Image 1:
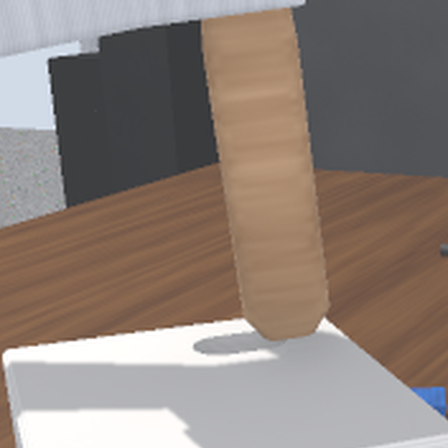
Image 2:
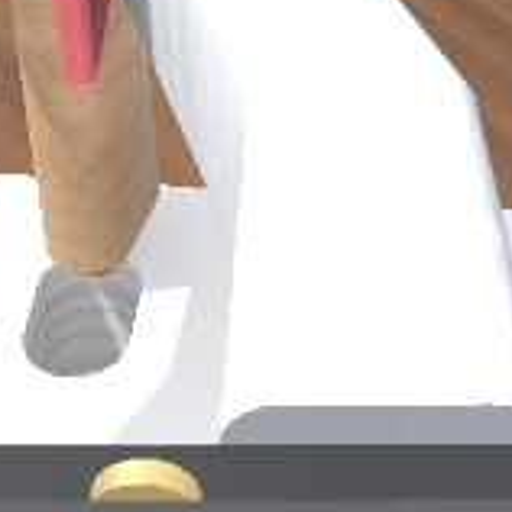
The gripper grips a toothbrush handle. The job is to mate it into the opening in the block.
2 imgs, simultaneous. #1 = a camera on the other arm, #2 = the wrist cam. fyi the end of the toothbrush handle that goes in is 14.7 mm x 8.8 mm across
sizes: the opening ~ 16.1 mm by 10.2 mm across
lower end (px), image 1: x=289, y=334
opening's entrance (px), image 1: x=239, y=342
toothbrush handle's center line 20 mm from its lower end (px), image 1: x=273, y=218
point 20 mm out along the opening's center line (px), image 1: x=232, y=225
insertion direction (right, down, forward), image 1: [0.03, 0.91, 0.41]
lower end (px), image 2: x=106, y=242
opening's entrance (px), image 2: x=83, y=312
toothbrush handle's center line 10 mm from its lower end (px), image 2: x=98, y=172
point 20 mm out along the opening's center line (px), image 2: x=76, y=153
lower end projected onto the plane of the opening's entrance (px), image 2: x=106, y=246
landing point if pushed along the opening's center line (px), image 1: x=290, y=337
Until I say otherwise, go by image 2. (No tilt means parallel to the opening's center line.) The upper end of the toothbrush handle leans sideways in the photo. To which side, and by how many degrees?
Left, 3°
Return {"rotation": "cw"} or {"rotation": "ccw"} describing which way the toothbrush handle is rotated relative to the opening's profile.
{"rotation": "cw"}
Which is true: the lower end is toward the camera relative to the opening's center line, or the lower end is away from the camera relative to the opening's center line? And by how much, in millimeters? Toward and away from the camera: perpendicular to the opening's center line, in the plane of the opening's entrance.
8.4 mm away
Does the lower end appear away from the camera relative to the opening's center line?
yes
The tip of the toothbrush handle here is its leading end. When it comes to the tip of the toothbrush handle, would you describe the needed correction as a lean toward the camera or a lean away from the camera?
Toward
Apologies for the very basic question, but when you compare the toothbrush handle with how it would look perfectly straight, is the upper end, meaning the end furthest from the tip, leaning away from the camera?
No
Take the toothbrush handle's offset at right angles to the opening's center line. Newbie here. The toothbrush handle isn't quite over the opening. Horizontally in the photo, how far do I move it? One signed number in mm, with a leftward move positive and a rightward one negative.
+2.5 mm
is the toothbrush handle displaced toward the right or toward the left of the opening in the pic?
toward the right
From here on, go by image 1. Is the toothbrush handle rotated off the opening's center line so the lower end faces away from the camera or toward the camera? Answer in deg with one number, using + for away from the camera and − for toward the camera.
-1
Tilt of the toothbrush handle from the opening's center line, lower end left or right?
right
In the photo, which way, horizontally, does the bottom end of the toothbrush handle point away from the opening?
Right
